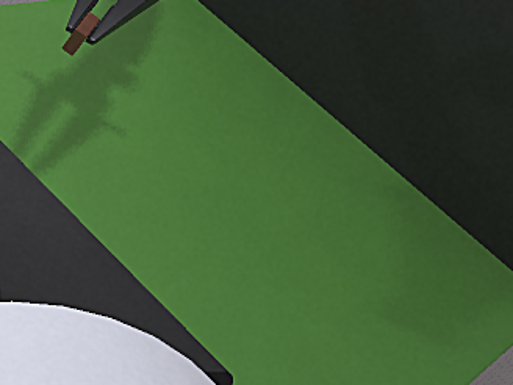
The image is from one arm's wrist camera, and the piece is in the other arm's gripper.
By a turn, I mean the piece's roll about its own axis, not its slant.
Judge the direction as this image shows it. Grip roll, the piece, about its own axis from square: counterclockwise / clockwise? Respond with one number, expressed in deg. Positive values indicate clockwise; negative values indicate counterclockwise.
9
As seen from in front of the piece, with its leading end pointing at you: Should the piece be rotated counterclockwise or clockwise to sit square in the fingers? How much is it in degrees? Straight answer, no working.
9° counterclockwise
